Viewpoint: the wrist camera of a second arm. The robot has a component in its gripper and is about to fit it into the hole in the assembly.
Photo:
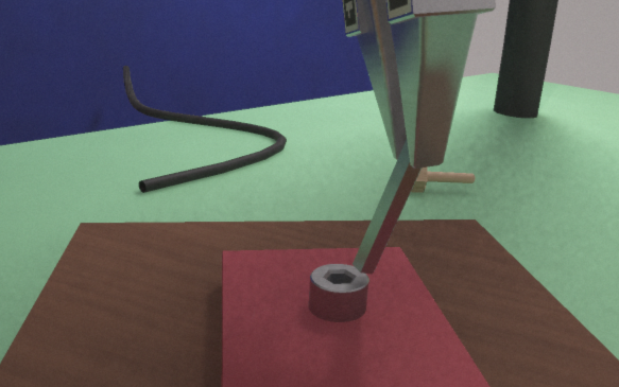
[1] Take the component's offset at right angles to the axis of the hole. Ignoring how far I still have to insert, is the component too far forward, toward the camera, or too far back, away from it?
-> It's too far back.

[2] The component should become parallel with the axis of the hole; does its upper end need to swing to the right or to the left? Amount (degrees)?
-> 15 degrees left

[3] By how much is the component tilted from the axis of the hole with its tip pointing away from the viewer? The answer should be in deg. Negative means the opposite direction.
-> 10

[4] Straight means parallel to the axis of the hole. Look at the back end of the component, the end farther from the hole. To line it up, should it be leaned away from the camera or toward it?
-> Away

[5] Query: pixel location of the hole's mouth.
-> (339, 276)

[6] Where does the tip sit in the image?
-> (363, 267)

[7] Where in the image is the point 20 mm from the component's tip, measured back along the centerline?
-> (388, 212)

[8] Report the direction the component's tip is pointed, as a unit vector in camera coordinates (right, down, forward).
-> [-0.35, 0.80, 0.48]

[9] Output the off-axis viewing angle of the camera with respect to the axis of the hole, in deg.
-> 62

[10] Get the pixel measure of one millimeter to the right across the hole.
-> 3.5

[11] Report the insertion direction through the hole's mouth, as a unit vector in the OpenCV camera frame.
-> [-0.10, 0.93, 0.35]

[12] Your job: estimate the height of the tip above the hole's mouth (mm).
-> 3

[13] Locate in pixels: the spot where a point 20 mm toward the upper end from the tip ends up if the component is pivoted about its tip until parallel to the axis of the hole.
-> (369, 203)

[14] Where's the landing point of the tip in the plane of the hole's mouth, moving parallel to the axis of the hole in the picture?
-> (362, 275)

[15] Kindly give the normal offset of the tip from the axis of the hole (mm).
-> 7
